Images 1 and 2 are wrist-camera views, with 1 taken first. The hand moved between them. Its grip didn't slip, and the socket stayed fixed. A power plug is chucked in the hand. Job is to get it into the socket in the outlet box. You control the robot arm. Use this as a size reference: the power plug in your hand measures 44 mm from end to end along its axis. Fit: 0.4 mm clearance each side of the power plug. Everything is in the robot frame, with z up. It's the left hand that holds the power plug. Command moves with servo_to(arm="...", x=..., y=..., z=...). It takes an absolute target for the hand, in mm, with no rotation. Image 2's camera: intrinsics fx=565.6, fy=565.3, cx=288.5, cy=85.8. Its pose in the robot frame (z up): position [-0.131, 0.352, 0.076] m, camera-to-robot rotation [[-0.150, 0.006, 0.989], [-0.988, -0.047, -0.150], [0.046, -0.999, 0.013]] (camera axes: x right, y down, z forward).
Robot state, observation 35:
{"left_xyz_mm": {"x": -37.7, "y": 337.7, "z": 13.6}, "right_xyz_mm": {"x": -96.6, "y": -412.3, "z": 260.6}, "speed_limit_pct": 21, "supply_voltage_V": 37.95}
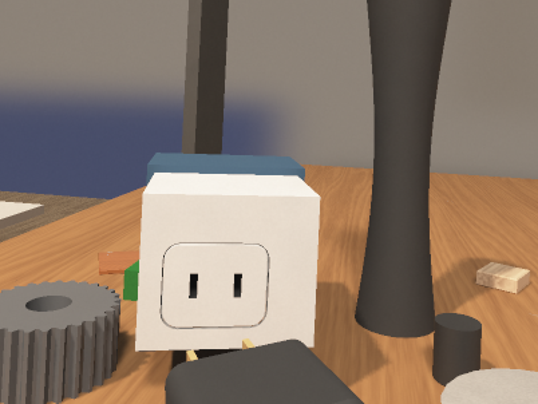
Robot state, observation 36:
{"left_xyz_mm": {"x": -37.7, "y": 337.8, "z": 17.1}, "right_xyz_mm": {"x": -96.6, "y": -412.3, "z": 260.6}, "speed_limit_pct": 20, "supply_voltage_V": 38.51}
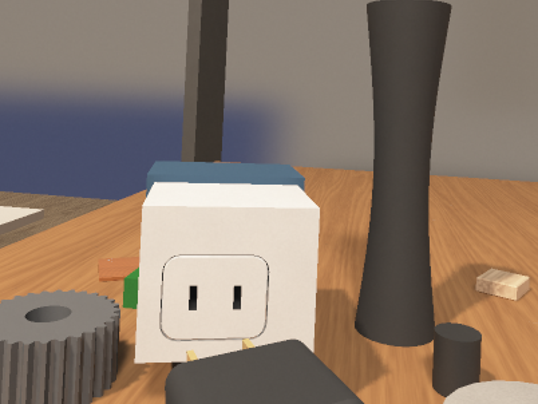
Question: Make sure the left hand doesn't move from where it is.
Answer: servo_to(arm="left", x=-37.7, y=337.8, z=17.1)
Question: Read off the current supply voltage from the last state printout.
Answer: 38.51 V
